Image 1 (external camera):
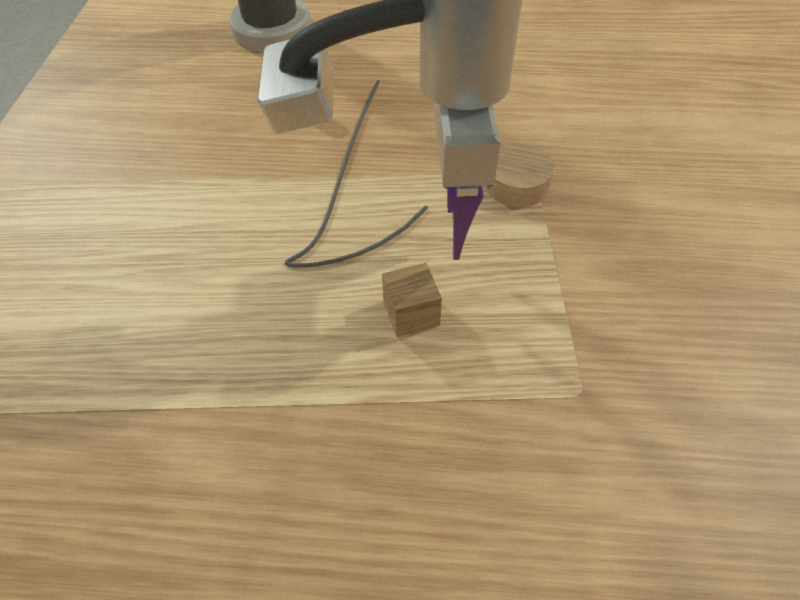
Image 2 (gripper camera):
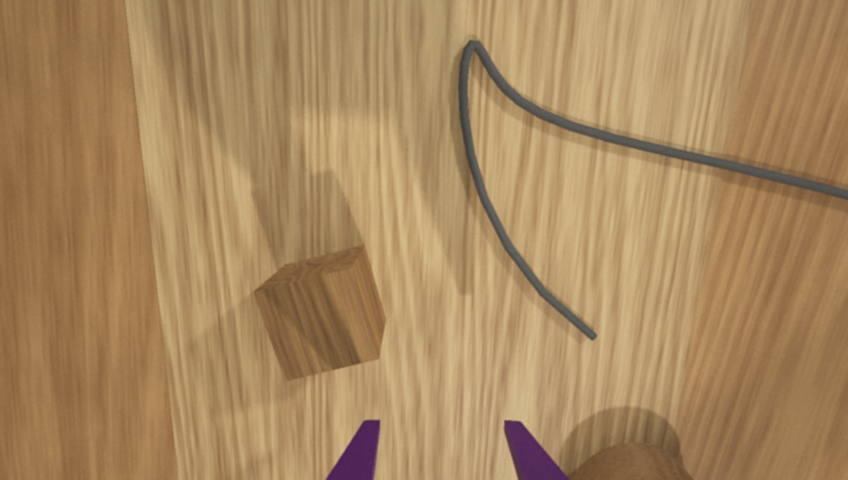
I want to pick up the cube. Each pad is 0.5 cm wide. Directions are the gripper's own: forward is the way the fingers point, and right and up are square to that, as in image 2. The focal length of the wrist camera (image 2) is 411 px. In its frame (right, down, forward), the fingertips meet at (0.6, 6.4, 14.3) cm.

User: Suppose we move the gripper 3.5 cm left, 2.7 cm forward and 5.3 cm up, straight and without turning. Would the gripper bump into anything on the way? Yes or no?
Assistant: Yes
